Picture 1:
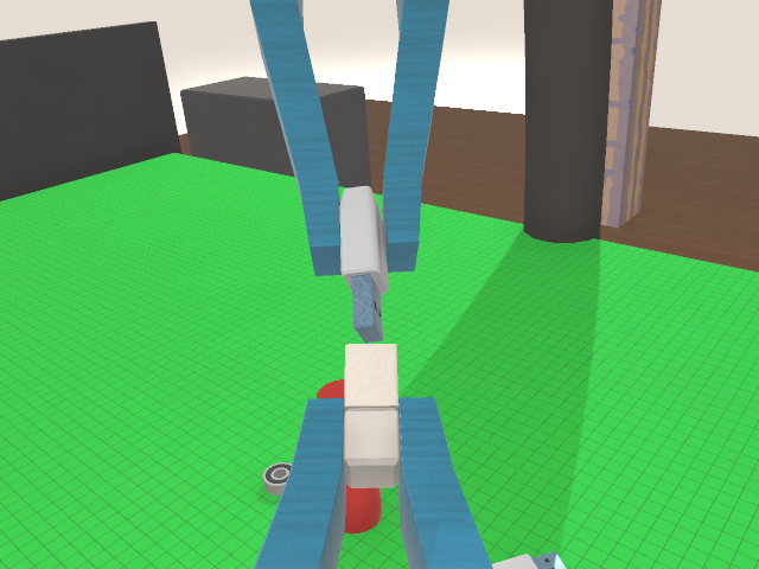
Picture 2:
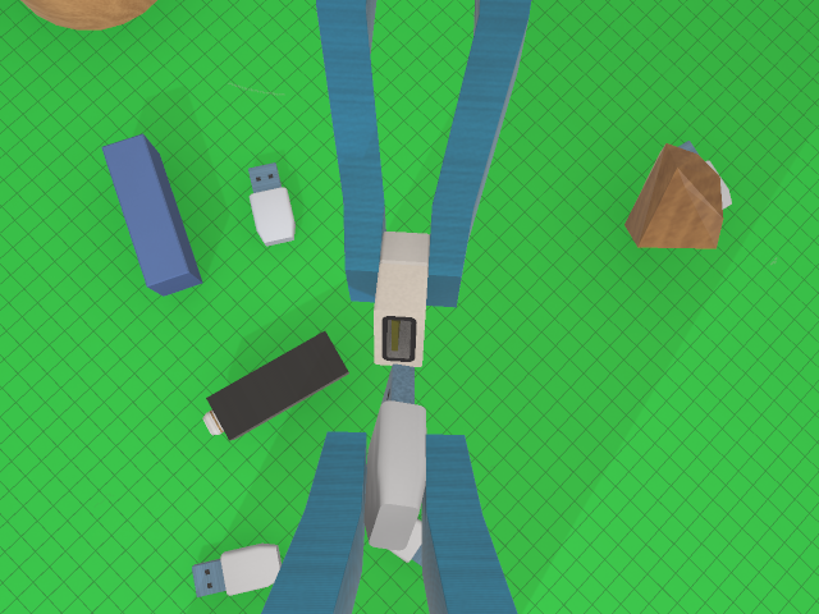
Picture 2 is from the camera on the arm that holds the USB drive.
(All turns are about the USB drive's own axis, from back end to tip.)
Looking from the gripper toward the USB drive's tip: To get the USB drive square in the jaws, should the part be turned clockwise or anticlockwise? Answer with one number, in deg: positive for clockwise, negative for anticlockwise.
-11
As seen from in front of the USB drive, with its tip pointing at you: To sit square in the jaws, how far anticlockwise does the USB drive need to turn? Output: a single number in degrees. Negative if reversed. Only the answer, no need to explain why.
-11
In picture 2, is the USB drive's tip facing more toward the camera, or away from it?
away
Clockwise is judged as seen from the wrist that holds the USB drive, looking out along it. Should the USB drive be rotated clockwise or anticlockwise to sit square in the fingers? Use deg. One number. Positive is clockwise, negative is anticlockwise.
-11
